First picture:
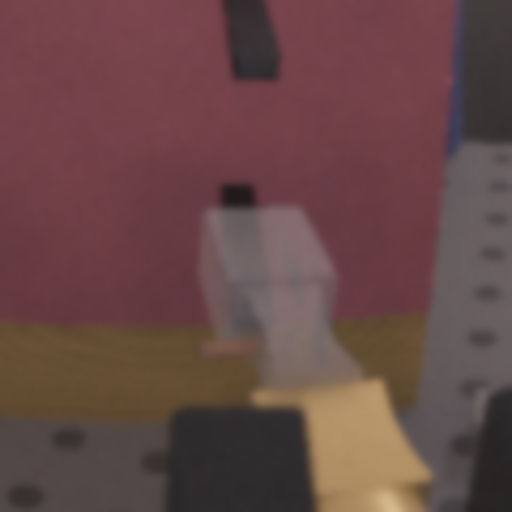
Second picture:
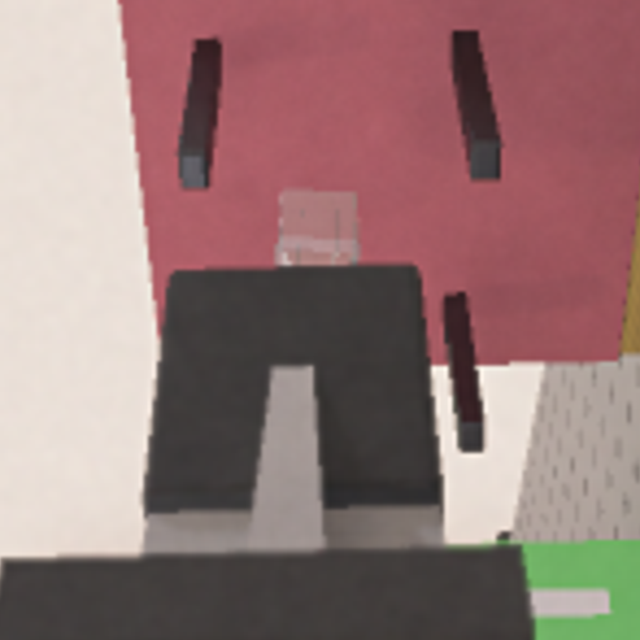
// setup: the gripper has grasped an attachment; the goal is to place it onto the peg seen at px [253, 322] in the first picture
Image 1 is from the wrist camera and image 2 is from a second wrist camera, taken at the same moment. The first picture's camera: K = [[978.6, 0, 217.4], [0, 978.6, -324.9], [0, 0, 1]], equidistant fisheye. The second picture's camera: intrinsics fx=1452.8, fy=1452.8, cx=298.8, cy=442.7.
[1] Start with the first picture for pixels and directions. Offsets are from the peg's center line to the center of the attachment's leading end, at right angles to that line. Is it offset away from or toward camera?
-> Toward
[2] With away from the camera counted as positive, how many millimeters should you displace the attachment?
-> 23 mm
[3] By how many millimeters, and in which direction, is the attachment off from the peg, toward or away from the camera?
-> 23 mm toward the camera
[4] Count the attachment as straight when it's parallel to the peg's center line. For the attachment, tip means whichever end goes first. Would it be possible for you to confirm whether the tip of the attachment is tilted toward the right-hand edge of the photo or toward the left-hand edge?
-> It is tilted toward the left-hand edge.
